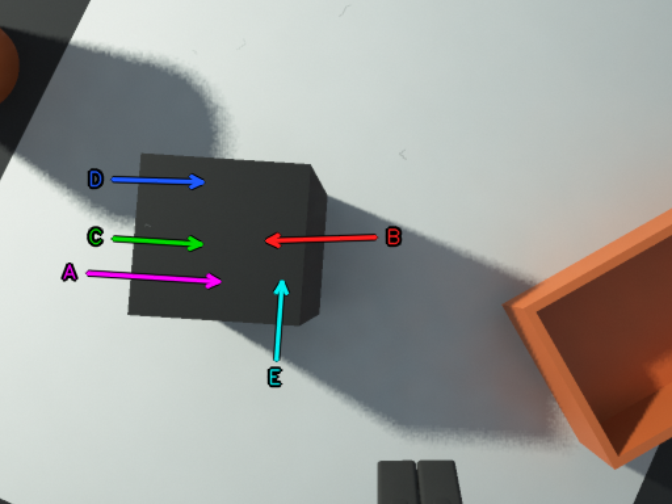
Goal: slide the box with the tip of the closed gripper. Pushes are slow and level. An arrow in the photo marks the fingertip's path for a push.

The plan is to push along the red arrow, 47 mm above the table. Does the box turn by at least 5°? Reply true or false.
false
